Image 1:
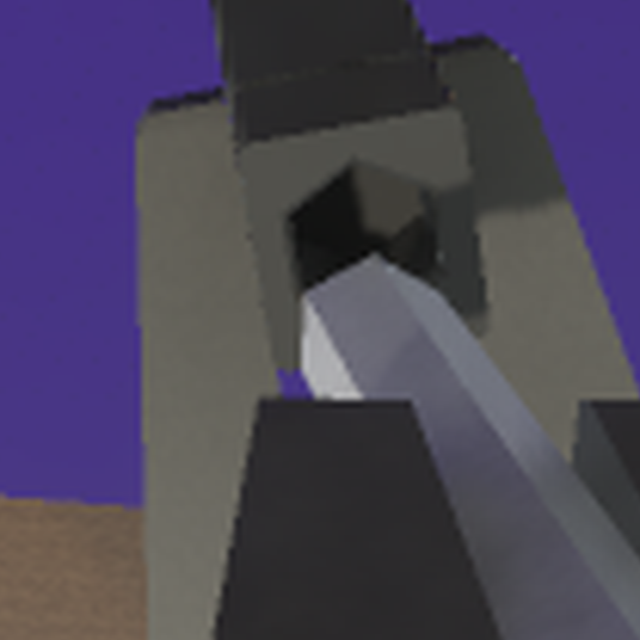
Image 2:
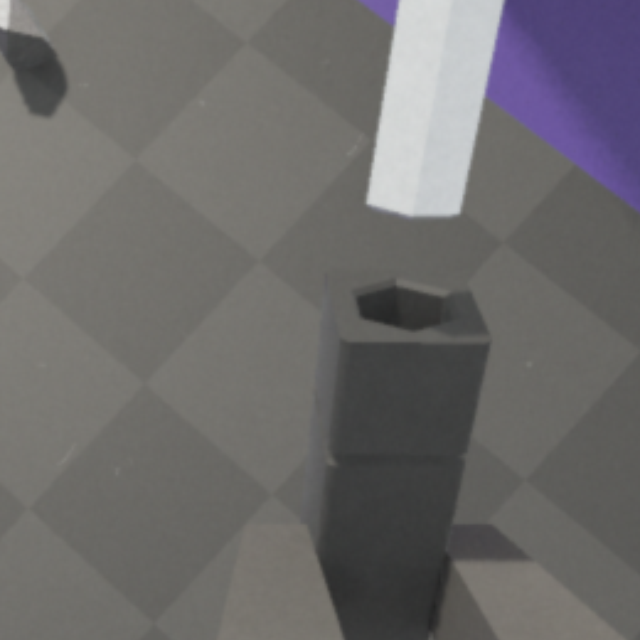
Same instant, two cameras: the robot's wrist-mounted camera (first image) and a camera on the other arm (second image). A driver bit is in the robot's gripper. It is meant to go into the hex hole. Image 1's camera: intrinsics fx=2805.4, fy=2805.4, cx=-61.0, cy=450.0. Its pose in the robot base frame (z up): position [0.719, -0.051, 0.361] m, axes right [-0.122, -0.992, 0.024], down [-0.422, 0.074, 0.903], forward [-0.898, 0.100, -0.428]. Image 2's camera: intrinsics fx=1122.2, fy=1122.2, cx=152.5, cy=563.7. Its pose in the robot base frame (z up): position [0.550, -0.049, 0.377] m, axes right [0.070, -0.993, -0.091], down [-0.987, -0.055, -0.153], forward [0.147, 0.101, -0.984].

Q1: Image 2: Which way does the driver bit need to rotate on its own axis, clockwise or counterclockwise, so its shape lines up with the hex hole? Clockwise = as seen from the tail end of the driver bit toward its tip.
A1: Counterclockwise

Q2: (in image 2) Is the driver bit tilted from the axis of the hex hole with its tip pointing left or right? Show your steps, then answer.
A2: Tip at (412, 208)
10 mm back along its center line: (437, 68)
If it were straight, that would be at (432, 71)
The difference has a component of 4.9 px right
At about 14.27 px/mm, that's 4.9 / 14.27 = 0.3 mm
Its tail end leans asin(0.3 / 10) = 2° that way, so its tip points left
Answer: Left

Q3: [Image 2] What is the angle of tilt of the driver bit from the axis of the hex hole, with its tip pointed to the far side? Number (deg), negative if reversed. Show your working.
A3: If it were straight, the driver bit would be seen about 68° from end-on
It's seen about 76° from end-on
Its tail end leans 76 - 68 = 8° to the far side, so its tip points to the near side
Answer: -8

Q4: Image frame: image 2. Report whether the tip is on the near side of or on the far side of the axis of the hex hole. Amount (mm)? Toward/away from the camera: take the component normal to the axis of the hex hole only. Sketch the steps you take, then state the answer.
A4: Image 2: tip at (412, 208), hex hole at (404, 303)
Image 1: tip at (369, 328), hex hole at (365, 242)
Let g be the gap along the axis, d the offset away from image 2's camera, and s the offset to the right in image 2
s ≈ -0.5 mm
In image 2 it looks 7.1 mm out along the axis: 0.9 g + 0.44 d = 7.1
In image 1 it looks 4.3 mm out along the axis: 0.34 g - 0.89 d + 0.32 s = 4.3
Solving: g = 8.7 mm, d = -1.7 mm
Answer: 1.7 mm to the near side
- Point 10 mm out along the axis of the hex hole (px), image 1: (384, 306)
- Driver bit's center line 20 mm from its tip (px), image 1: (432, 432)
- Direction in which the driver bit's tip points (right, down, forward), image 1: [0.01, -0.27, 0.96]
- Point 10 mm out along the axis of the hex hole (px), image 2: (422, 184)
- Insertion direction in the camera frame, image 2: [0.00, 0.77, 0.64]
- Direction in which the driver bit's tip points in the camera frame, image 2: [-0.06, 0.84, 0.54]
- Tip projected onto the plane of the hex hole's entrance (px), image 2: (396, 312)
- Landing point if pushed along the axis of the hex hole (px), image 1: (353, 272)

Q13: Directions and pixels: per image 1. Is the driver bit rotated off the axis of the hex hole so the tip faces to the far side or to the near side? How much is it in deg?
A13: 6° to the far side

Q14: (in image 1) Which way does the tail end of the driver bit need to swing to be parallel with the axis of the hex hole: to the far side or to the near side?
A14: Far side
